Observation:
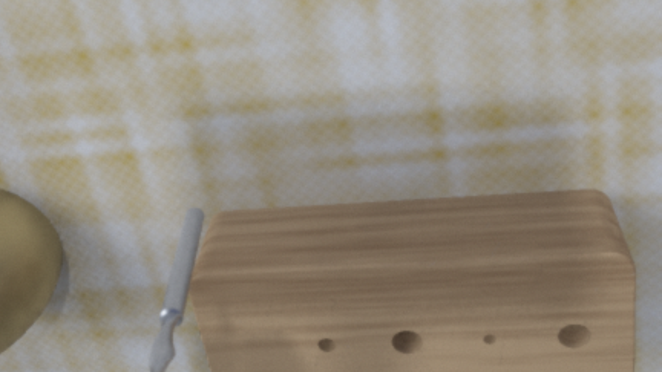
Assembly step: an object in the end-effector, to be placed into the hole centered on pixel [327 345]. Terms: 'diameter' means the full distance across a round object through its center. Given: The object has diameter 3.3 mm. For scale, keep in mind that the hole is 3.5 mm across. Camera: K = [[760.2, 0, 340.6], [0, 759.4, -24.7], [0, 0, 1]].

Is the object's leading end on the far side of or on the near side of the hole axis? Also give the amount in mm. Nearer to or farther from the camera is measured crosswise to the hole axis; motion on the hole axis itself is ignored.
27.3 mm to the near side
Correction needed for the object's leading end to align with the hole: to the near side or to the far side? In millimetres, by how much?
27.3 mm to the far side
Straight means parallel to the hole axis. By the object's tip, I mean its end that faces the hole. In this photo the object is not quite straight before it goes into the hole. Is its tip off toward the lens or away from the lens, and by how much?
Away from the lens, 8.9°
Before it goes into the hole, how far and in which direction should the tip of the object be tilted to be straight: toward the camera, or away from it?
8.9° toward the camera
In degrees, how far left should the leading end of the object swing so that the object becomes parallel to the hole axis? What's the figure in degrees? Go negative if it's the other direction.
-5.8
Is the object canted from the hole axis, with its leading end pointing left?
yes
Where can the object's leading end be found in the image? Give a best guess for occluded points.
(195, 214)
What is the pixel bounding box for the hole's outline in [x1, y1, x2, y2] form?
[318, 338, 336, 351]
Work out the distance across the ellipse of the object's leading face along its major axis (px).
19
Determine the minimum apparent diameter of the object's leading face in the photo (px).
17
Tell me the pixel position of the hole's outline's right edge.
(336, 347)
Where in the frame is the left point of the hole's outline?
(318, 343)
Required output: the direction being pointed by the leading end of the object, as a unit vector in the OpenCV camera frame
[-0.05, -0.26, 0.96]
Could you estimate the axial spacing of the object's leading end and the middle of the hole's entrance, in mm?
3.4
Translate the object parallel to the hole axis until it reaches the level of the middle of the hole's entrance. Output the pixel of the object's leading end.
(200, 201)
